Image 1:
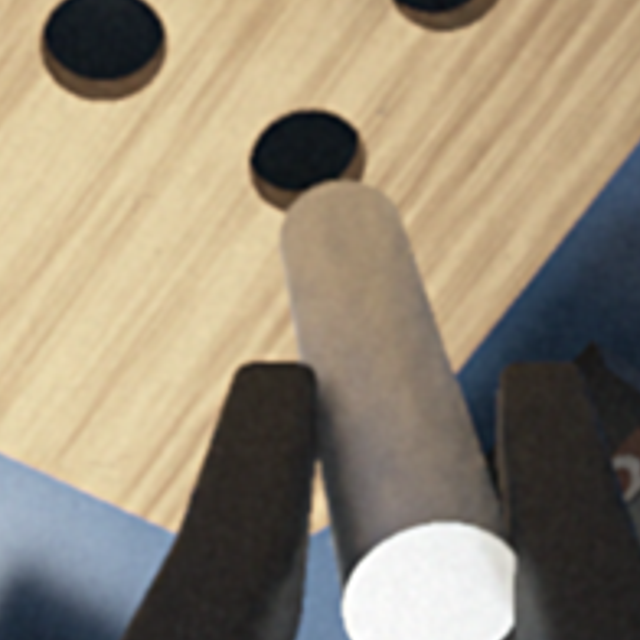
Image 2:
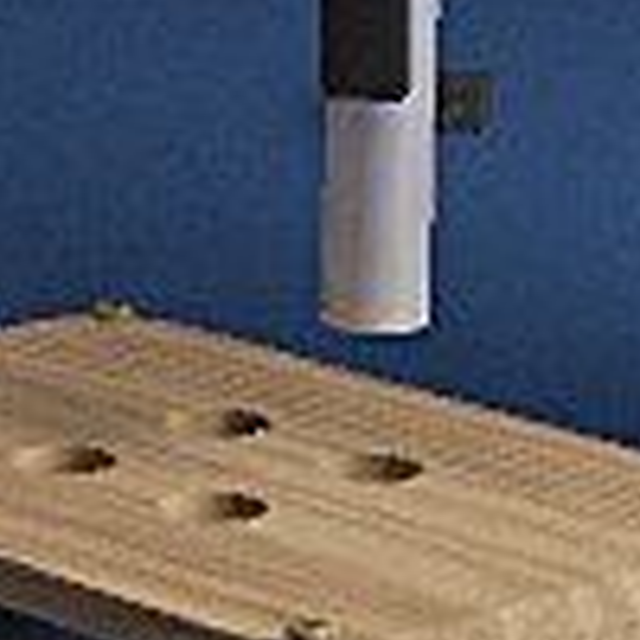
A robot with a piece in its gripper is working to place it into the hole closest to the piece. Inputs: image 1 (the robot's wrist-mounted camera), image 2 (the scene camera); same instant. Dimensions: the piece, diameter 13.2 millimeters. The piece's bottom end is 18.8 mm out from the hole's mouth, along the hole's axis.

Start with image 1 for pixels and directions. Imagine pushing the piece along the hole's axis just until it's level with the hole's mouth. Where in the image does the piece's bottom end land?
(319, 160)

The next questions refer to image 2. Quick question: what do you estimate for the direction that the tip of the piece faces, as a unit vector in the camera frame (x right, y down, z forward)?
[-0.01, 0.96, 0.27]

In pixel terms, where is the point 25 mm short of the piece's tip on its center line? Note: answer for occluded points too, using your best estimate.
(379, 124)

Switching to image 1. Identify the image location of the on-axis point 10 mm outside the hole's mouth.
(318, 201)

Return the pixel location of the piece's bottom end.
(341, 237)

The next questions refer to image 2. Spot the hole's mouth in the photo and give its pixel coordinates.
(369, 467)

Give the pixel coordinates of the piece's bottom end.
(374, 319)

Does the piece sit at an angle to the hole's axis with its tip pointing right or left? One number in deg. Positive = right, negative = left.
0

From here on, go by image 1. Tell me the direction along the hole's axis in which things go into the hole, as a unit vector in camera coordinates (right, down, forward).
[-0.19, -0.36, 0.92]

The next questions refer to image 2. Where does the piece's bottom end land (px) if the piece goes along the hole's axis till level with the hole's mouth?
(369, 465)

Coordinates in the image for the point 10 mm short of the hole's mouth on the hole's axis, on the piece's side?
(372, 390)

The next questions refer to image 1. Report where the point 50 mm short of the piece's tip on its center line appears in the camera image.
(421, 547)

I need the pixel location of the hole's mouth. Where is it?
(308, 162)

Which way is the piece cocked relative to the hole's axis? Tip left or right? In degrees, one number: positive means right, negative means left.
1
